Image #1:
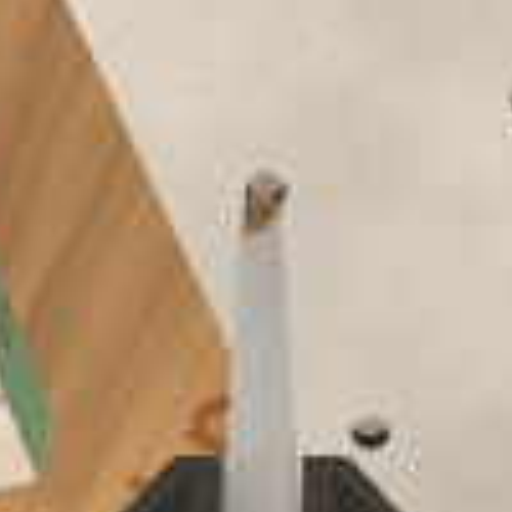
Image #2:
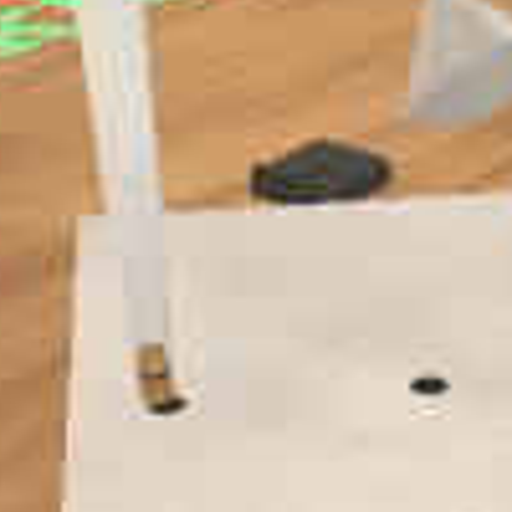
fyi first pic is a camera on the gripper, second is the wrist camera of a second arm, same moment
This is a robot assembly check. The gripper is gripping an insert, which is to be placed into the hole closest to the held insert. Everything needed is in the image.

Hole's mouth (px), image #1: [265, 191]
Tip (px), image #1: [260, 208]
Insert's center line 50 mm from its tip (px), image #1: [261, 475]
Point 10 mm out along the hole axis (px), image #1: [265, 230]
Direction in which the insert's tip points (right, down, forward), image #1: [0.00, -0.59, 0.80]
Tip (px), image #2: [157, 394]
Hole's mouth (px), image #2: [166, 404]
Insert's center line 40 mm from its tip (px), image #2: [119, 87]
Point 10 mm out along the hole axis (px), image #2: [159, 331]
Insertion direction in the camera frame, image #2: [0.02, 0.82, 0.57]
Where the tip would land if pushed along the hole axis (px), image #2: [158, 408]
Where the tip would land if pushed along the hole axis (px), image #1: [260, 200]
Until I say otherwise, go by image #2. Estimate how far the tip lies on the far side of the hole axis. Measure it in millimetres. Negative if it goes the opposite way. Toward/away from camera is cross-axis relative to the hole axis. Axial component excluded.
-0.9
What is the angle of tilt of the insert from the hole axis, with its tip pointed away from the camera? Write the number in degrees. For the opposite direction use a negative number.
3
